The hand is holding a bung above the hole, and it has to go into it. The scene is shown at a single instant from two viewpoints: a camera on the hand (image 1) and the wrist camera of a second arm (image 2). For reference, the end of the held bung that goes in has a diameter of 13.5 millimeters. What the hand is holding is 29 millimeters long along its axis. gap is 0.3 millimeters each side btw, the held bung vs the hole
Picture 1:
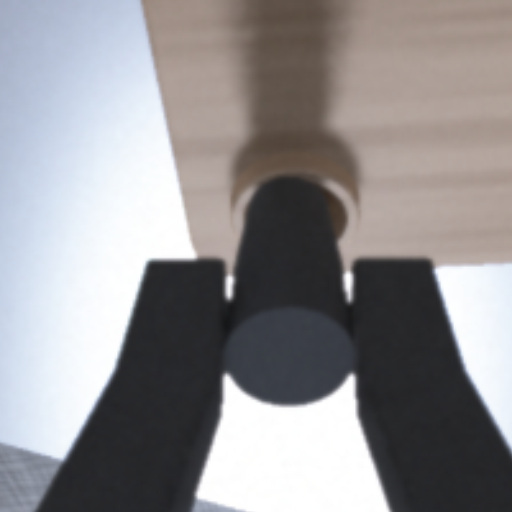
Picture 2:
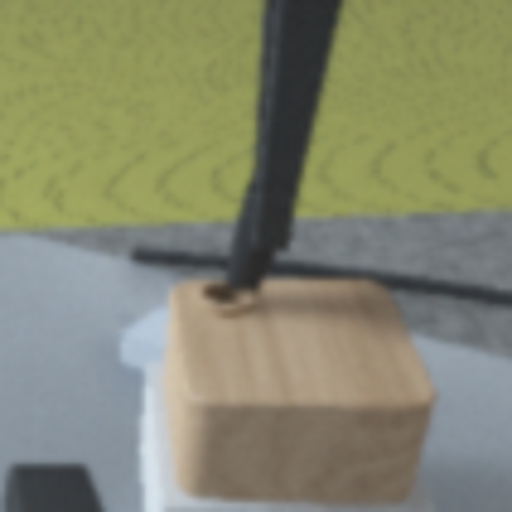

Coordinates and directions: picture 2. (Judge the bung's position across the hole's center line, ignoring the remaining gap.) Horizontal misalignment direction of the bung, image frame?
right
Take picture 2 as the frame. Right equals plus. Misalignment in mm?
4.0 mm
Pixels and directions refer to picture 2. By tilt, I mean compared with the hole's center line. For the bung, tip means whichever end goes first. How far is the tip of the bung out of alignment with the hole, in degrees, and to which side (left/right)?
9 degrees, left
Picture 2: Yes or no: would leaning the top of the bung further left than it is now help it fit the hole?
yes
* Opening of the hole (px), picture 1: (295, 220)
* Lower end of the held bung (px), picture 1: (288, 210)
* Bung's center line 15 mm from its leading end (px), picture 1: (288, 279)
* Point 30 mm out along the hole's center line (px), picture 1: (297, 398)
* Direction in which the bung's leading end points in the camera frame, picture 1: [0.00, -0.58, 0.81]
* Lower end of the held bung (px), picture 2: (242, 283)
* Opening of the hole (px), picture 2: (226, 292)
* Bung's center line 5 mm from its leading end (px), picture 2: (247, 268)
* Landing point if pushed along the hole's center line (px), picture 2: (241, 291)
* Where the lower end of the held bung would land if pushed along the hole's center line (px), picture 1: (287, 197)
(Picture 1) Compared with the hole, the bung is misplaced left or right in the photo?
Left
